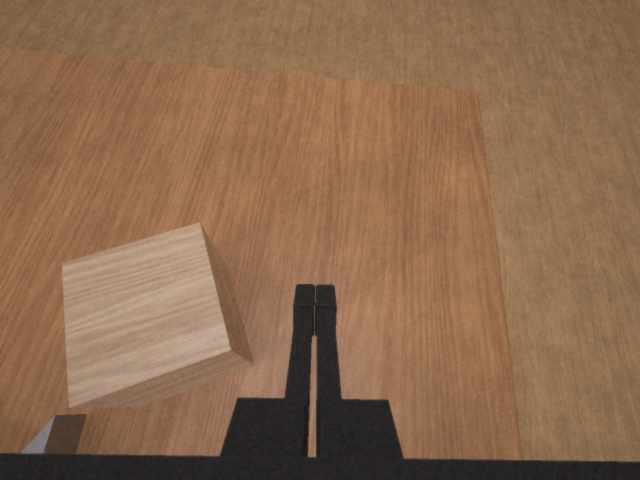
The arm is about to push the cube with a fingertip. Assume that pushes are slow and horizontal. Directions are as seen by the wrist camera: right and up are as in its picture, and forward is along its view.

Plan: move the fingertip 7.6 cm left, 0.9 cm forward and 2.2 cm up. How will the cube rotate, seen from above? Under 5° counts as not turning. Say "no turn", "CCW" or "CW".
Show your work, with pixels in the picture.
The push goes from (315, 299) to (153, 248).
In the picture, it goes mostly left.
The center of mass is at (169, 320). Projected to the push's height, it's at (158, 313).
The push's line passes above the center of mass.
Pushing left, above the center of mass, turns it counterclockwise.
Answer: CCW

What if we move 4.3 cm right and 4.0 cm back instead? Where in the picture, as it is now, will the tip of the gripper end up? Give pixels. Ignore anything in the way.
(442, 319)

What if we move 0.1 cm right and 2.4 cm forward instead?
(317, 291)
